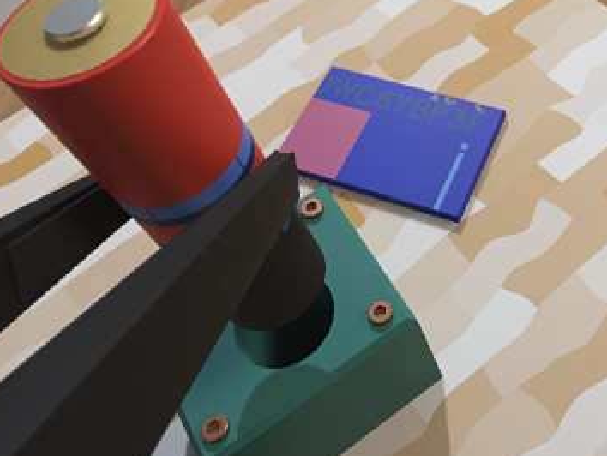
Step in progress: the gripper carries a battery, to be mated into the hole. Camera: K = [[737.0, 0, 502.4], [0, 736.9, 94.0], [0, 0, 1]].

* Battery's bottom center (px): (272, 279)
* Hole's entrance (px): (284, 317)
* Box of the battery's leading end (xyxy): [219, 231, 326, 331]
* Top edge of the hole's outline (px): (292, 269)
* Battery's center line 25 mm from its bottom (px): (222, 212)
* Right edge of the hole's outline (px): (333, 315)
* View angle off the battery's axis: 34°
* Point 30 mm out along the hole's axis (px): (233, 257)
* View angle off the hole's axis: 28°
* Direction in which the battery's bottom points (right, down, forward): [0.10, 0.64, 0.76]
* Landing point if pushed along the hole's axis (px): (299, 313)
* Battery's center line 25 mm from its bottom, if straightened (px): (225, 219)

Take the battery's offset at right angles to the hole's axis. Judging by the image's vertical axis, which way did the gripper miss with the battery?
Up

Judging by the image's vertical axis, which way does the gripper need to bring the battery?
Down

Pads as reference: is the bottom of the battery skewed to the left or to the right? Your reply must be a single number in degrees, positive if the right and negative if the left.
2

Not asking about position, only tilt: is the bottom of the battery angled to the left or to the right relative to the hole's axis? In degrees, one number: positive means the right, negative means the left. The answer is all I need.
2

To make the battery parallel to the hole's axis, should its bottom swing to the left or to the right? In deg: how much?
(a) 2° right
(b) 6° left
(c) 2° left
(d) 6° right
c

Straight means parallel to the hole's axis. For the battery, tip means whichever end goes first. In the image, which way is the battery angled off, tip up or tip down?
Tip down

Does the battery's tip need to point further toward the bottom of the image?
No
